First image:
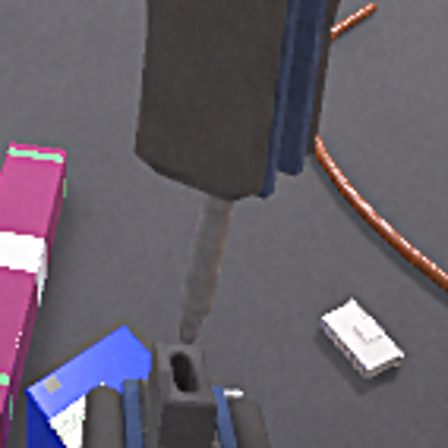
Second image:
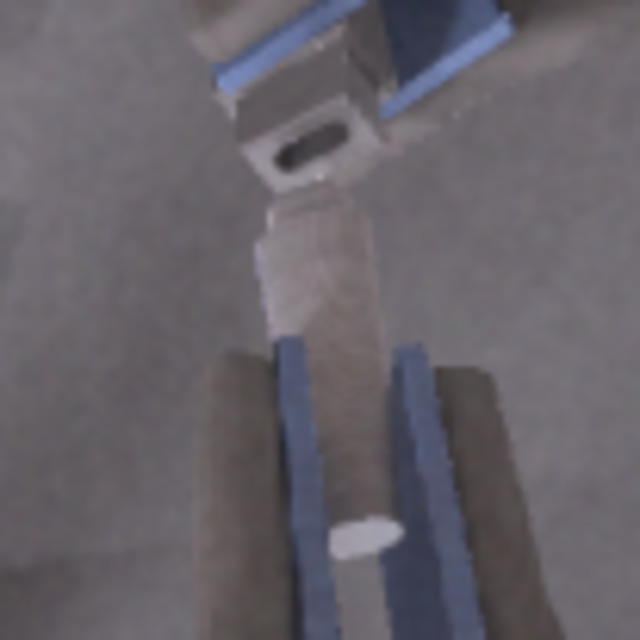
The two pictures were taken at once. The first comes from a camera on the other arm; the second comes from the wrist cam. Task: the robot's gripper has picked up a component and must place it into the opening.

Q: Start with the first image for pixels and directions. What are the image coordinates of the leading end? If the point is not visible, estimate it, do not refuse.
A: (188, 332)

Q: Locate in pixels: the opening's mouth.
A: (183, 371)

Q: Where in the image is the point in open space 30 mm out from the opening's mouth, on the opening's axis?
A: (208, 158)

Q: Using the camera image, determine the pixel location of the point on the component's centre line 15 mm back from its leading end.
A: (211, 231)

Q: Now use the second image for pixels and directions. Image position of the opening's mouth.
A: (313, 148)

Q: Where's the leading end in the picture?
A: (306, 192)

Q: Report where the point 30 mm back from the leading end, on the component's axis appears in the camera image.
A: (348, 478)

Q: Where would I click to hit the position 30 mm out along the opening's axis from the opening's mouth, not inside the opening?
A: (357, 443)

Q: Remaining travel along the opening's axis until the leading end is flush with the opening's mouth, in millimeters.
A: 4.9 mm

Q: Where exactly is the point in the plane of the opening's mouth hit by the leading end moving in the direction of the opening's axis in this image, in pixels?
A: (300, 152)

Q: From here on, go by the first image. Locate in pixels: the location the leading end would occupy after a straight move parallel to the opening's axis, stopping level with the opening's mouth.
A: (184, 365)

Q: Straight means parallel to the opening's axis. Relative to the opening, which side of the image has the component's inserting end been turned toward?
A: Left

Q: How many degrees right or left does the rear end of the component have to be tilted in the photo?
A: 5° left.

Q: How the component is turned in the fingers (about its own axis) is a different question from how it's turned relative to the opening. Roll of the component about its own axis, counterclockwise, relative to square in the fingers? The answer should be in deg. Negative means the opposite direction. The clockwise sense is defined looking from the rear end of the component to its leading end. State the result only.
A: +23

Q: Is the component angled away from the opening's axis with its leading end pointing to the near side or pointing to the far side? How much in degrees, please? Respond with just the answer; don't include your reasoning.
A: Far side, 2 degrees

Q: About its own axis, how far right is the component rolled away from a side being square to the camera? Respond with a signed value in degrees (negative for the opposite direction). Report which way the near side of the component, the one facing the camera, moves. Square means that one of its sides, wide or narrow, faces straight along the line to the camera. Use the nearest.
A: +1

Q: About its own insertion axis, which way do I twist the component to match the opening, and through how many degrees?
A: Counterclockwise, through 15 degrees.

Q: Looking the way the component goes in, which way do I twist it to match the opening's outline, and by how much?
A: Counterclockwise, 15°

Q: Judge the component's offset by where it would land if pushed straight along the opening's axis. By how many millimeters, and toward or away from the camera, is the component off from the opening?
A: 1.2 mm away from the camera.

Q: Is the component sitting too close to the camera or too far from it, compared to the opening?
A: Too far

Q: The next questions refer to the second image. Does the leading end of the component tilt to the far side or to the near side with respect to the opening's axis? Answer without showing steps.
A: Far side

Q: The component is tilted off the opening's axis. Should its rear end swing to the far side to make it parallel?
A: Yes

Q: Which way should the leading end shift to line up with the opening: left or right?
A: Right
